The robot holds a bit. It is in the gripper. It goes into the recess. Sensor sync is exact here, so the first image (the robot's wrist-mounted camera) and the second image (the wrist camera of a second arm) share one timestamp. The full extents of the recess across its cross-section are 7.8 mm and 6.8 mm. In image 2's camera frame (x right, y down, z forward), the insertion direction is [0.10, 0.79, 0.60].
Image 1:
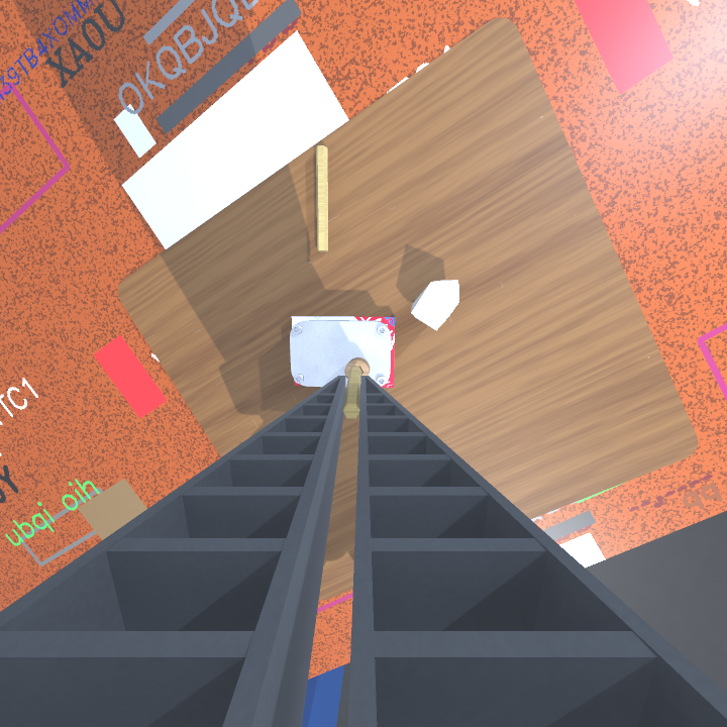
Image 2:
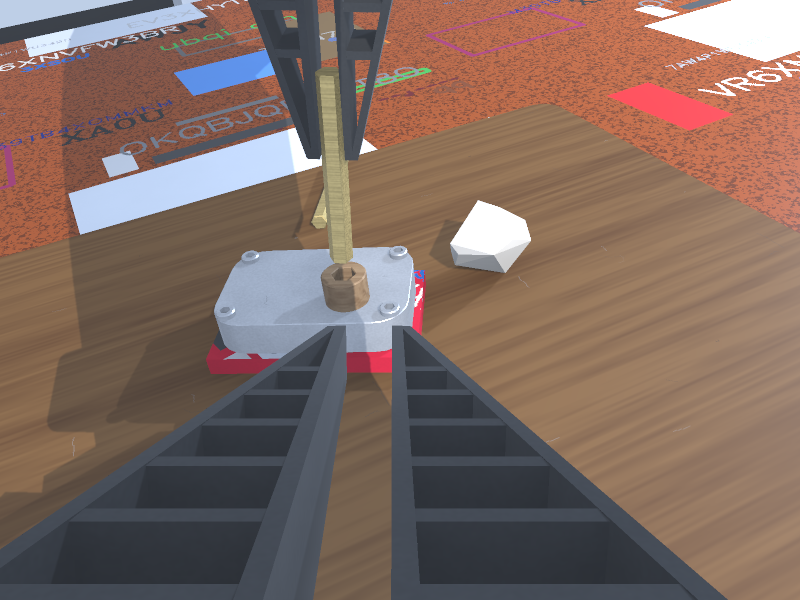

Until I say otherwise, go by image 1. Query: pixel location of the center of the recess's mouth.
(356, 371)
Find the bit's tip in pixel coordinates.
(355, 370)
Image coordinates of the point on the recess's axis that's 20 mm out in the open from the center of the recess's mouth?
(352, 379)
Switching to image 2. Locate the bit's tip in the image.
(341, 258)
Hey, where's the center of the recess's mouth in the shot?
(343, 273)
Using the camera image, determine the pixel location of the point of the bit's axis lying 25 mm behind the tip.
(336, 189)
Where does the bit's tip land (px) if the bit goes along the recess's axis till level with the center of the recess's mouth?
(343, 270)
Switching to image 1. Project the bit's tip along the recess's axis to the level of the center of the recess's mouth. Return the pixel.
(356, 369)
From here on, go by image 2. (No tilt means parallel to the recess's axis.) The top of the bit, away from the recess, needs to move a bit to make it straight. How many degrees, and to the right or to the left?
5° to the left
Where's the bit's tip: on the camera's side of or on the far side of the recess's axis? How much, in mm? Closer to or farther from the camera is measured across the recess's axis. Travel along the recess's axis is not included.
1.5 mm to the far side
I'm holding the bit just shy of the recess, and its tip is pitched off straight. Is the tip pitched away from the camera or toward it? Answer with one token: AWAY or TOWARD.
AWAY
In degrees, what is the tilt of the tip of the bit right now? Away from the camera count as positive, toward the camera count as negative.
+5°
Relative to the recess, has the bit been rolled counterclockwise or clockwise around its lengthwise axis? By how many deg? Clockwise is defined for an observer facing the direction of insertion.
0 deg
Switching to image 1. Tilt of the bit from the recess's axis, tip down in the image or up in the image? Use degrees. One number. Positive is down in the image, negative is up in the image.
-4
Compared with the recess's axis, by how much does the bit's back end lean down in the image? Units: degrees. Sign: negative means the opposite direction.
4
